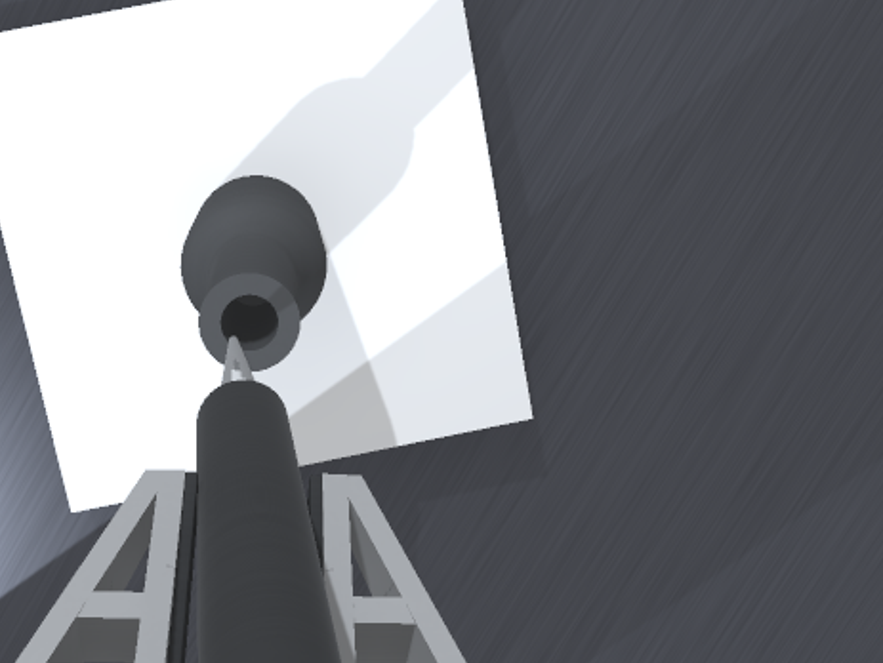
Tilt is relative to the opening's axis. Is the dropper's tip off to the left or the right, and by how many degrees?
The left, 4°

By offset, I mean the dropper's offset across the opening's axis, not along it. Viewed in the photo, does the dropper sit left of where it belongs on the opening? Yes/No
Yes

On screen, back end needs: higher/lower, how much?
Higher, 4°

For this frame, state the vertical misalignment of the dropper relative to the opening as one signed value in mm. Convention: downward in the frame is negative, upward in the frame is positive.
-3 mm
